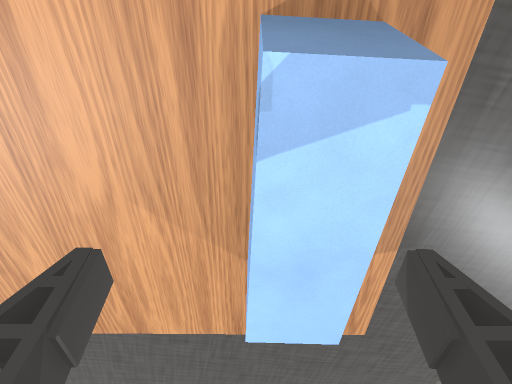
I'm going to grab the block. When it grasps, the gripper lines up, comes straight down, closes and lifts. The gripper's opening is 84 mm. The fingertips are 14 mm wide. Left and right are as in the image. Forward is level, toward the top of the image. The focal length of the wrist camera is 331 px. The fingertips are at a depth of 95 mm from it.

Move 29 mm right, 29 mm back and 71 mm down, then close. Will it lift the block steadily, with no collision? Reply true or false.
true

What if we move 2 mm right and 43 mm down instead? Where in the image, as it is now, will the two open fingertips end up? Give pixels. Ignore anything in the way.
[151, 179] and [366, 181]

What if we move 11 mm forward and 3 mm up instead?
[91, 246] and [416, 247]

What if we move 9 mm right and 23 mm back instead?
[155, 311] and [410, 312]

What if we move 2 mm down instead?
[110, 258] and [396, 259]

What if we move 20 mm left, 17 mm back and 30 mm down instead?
[95, 235] and [310, 236]
